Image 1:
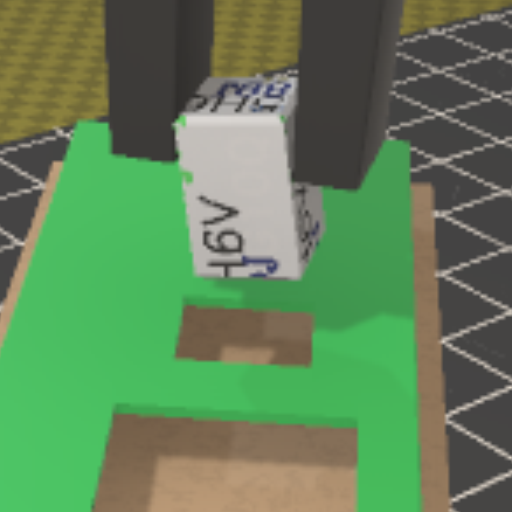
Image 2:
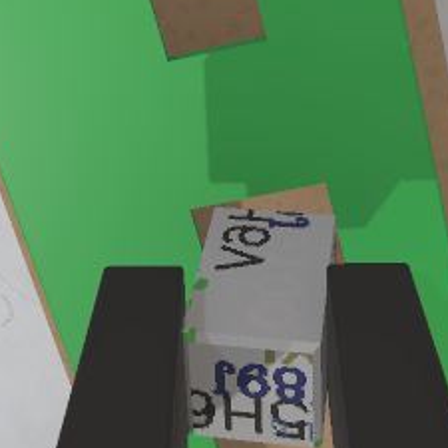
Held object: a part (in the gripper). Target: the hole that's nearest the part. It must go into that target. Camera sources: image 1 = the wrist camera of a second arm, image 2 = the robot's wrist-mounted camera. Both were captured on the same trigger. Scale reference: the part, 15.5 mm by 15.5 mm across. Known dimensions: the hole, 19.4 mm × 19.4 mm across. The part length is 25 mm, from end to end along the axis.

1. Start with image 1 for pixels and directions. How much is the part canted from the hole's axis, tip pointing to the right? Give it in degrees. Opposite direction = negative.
9
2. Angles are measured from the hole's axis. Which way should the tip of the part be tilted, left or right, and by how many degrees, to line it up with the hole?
Left, 9 degrees
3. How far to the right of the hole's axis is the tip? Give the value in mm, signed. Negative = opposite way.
2
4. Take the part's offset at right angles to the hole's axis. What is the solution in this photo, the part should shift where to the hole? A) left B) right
A
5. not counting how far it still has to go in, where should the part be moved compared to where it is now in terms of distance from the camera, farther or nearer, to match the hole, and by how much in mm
nearer, 6 mm
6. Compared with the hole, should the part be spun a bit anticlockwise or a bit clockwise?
anticlockwise
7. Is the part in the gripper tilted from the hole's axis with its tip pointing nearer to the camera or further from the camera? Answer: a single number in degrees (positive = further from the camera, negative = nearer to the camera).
1
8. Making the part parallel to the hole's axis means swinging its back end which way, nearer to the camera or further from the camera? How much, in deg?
1 deg further
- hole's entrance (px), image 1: (246, 330)
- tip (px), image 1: (262, 256)
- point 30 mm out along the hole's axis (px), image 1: (254, 137)
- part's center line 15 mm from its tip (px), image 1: (250, 162)
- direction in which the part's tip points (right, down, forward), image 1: [0.10, 0.84, 0.53]
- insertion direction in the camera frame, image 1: [-0.05, 0.85, 0.52]
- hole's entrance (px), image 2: (272, 253)
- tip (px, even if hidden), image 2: (276, 255)
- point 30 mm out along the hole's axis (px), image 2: (279, 405)
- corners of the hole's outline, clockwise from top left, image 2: (189, 209), (325, 182), (353, 296), (222, 319)
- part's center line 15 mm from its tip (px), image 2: (262, 334)
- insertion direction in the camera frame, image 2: [0.06, -0.37, 0.93]
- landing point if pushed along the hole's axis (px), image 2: (274, 217)
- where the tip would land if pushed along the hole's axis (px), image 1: (259, 312)
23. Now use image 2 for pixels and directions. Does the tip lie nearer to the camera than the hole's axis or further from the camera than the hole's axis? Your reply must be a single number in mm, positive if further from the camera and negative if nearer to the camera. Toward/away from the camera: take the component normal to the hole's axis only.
-6
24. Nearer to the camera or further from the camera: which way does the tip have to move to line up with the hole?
further
